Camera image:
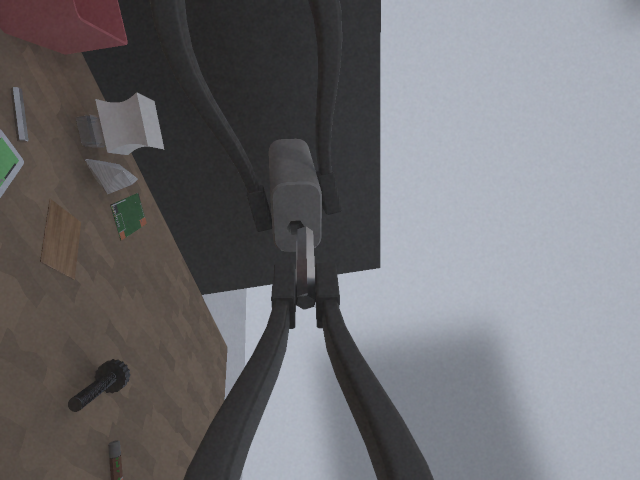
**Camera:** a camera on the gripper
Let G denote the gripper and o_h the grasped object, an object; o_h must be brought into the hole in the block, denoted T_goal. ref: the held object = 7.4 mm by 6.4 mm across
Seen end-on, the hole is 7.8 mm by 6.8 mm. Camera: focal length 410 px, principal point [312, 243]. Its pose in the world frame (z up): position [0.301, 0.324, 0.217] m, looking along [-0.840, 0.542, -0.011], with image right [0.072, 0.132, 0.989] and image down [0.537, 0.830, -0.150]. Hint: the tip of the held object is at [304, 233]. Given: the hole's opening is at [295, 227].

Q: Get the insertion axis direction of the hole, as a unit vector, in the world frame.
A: [-1.00, 0.00, -0.03]

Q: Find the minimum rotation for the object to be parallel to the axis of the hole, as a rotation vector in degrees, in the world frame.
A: [0, -5, -1]

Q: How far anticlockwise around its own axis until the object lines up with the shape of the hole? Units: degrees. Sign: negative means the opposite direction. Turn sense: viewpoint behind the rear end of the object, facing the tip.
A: -20.3

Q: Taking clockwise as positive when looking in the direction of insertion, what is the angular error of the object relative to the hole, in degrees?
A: -20.3°

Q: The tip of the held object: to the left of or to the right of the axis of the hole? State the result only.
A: Right

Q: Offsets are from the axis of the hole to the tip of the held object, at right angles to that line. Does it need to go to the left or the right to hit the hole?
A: left

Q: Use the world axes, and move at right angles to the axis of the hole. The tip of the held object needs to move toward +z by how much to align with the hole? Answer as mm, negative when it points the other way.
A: -3.3
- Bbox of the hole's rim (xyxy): [287, 220, 304, 234]
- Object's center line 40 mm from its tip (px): [305, 297]
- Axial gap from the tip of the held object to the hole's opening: 4.6 mm
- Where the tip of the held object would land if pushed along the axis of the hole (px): [303, 227]
